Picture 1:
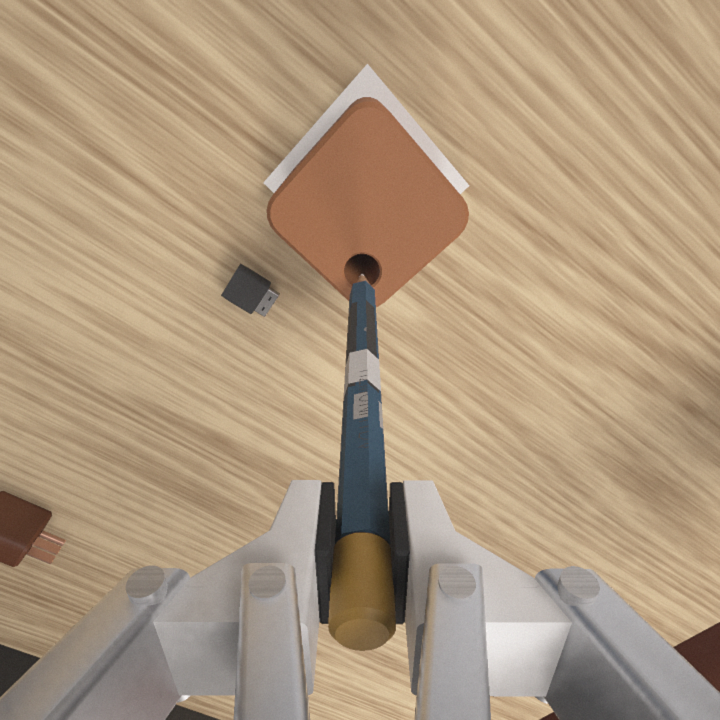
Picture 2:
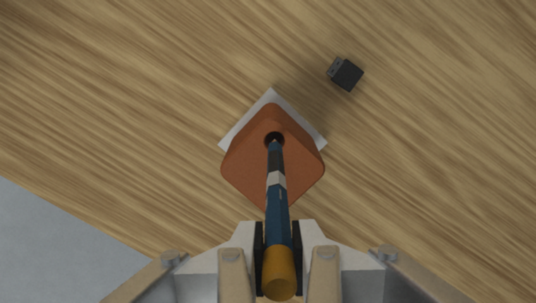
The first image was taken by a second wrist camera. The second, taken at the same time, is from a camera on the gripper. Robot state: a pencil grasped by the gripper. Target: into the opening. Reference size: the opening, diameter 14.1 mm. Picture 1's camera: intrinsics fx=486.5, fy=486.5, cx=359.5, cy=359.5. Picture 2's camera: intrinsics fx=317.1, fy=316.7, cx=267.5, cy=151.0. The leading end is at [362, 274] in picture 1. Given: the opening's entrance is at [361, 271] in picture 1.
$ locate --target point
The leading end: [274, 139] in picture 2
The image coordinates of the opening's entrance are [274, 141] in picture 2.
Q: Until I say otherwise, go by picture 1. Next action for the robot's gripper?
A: It's lined up and straight, so guide it straight in.
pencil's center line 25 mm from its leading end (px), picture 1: [362, 299]
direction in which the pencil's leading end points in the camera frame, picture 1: [0.00, -0.49, 0.87]
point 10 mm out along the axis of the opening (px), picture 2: [274, 145]
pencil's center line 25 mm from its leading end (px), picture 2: [275, 151]
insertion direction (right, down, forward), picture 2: [0.01, -0.31, 0.95]
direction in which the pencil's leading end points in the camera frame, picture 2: [0.01, -0.31, 0.95]
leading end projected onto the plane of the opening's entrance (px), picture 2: [274, 139]
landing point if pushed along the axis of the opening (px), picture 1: [362, 274]
